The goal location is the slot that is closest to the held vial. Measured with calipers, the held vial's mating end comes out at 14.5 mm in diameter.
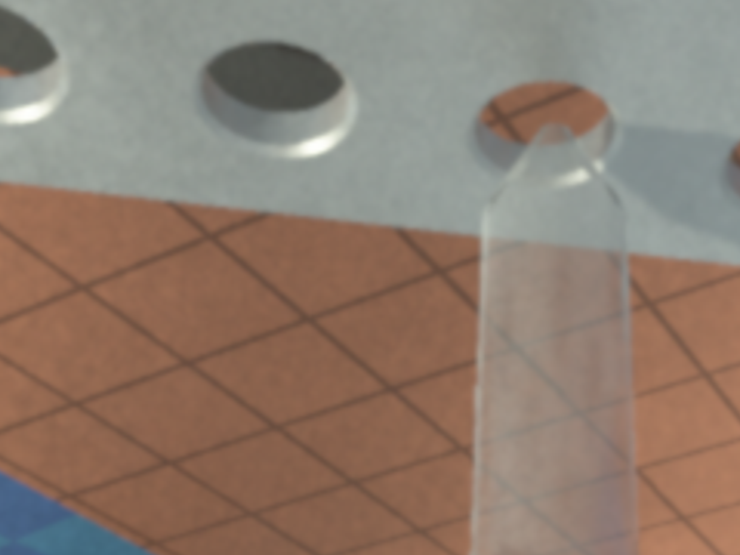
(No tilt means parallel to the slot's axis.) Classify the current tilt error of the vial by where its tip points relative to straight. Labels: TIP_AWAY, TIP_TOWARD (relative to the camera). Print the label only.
TIP_AWAY
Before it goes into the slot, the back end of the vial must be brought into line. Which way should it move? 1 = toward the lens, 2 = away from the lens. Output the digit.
2
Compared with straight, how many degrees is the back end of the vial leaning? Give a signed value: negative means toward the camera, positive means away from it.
-8°
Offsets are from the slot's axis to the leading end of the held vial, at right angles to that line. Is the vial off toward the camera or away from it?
toward
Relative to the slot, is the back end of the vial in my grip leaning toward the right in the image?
No
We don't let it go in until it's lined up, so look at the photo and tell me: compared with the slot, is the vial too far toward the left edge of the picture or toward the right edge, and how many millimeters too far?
Toward the right edge, 1 mm
